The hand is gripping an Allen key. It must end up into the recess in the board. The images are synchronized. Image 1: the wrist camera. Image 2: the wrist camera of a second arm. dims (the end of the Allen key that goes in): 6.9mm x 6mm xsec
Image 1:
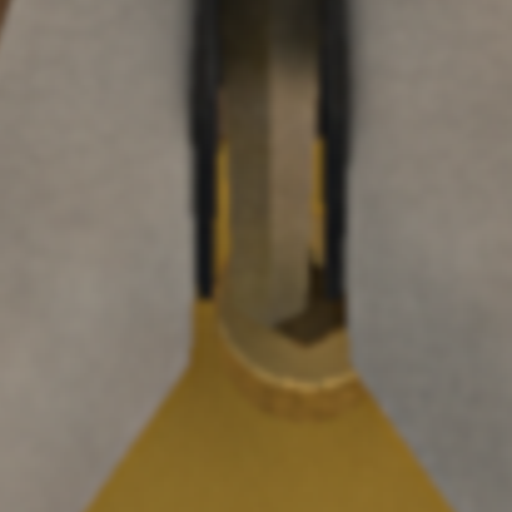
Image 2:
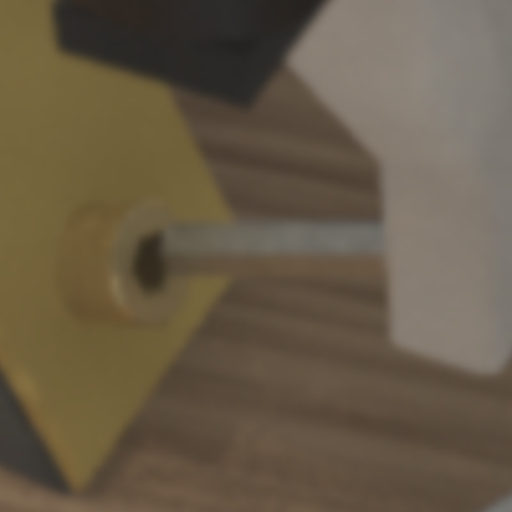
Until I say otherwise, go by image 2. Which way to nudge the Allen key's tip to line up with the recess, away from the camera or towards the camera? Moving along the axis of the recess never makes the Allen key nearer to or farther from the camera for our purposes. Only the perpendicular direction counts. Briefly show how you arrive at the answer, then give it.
Image 2: leading end at [174, 249], recess at [154, 264]
Image 1: leading end at [269, 290], recess at [306, 297]
Let g be the gap along the axis, d the offset away from image 2's camera, and s the offset downward in image 2
s ≈ -1.9 mm
In image 2 it looks 2.5 mm out along the axis: 0.77 g + 0.63 d = 2.5
In image 1 it looks -3.1 mm across the axis (right is positive): -0.8 d + 0.6 s = -3.1
Solving: g = 1.2 mm, d = 2.4 mm
So: Towards
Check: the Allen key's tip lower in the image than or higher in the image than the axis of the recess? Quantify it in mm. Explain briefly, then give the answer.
Leading end at [174, 249], recess at [154, 264]
Gap along the axis ≈ 1.3 mm
Pushed straight in, it lands at [166, 249]
Its miss has a component of 15.7 px up in the image
Scale that way ≈ 8.22 px/mm
Offset = 15.7 / 8.22 = 1.9 mm
So: Higher, 1.9 mm
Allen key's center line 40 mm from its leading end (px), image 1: [270, 56]
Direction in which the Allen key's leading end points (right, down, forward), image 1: [0.02, 0.55, 0.84]
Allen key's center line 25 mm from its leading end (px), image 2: [341, 247]
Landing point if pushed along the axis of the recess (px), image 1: [269, 296]
